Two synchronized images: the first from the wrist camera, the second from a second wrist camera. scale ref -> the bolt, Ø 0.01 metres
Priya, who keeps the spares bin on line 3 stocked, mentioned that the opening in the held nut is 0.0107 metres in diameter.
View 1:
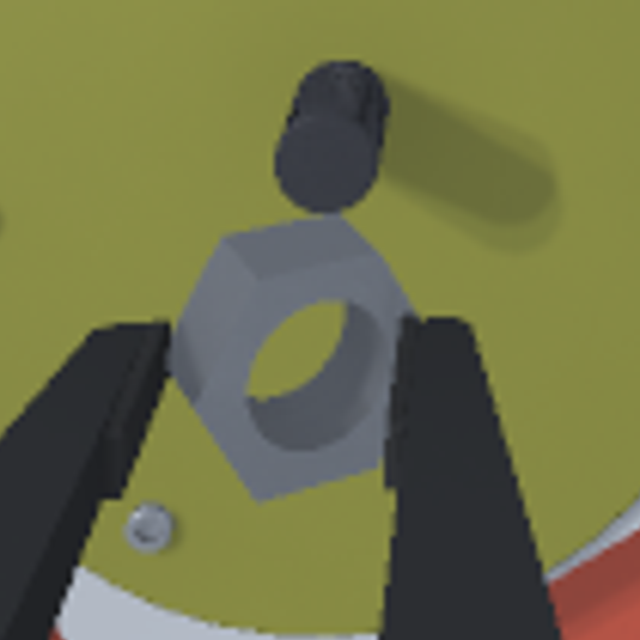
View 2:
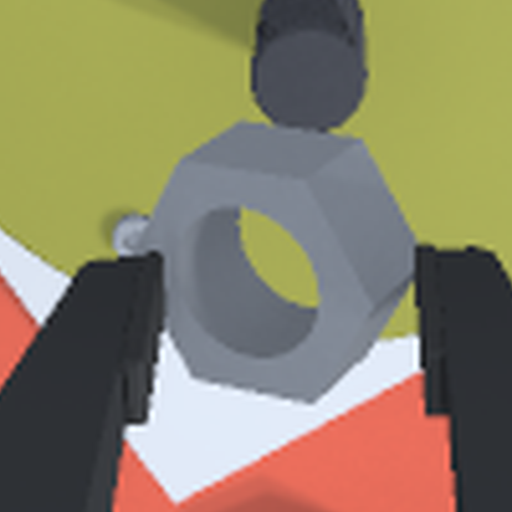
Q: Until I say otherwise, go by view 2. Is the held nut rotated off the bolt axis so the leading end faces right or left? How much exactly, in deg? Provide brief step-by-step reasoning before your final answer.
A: Leading end at [306, 237]
10 mm back along its center line: [235, 292]
If it were straight, that would be at [304, 299]
The difference has a component of 70.0 px left
At about 15.45 px/mm, that's 70.0 / 15.45 = 4.5 mm
Its tail end leans asin(4.5 / 10) = 27° that way, so its leading end points right
So: 27° right
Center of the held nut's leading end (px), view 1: [278, 326]
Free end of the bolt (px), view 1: [325, 164]
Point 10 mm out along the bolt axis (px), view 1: [314, 207]
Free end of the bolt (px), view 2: [308, 82]
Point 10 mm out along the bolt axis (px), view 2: [307, 124]
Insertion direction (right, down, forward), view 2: [0.00, -0.36, 0.93]
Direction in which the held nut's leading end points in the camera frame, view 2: [0.45, -0.32, 0.84]
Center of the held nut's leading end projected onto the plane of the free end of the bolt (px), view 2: [311, 79]
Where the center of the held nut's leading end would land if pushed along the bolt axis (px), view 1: [323, 167]
